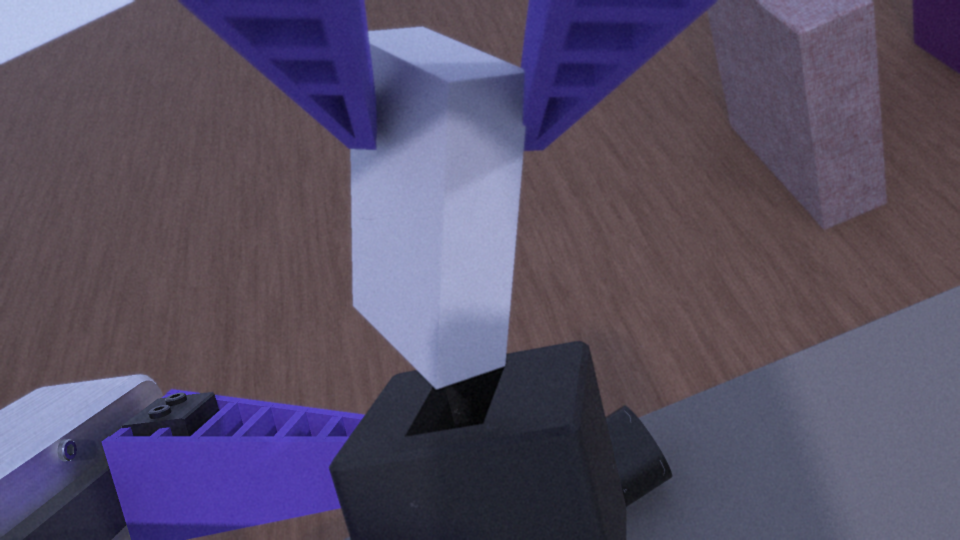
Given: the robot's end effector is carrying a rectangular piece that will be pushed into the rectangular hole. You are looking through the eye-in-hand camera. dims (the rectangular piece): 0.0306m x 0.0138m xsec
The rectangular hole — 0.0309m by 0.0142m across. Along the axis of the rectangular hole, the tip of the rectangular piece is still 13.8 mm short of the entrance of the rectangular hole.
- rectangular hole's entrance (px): [459, 395]
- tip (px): [425, 334]
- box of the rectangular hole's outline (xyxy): [404, 360, 507, 437]
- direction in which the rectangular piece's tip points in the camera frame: [-0.06, 0.88, 0.47]
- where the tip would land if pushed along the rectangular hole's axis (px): [444, 404]
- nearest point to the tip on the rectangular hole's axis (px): [441, 326]
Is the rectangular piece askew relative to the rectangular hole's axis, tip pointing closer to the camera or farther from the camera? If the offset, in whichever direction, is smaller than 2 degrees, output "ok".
farther
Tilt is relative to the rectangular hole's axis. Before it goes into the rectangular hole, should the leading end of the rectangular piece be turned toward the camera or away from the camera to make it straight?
toward
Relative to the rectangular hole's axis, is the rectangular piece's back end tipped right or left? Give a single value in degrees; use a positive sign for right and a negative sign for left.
+14
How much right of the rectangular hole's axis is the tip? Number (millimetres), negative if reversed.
-3.2
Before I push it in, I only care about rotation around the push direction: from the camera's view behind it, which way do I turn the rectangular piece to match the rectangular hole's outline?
Clockwise
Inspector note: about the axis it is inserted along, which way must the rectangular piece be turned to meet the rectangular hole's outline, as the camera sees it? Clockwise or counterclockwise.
clockwise
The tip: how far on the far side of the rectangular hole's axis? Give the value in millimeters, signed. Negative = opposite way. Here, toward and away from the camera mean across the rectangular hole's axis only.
-2.2
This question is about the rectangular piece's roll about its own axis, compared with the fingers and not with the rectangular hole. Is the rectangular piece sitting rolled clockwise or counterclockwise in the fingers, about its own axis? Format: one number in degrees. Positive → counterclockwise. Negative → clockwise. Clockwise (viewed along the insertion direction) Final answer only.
+32
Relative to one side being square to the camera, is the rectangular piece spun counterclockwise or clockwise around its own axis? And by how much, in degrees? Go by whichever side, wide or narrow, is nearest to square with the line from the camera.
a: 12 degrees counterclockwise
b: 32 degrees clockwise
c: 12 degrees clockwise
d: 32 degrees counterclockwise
d
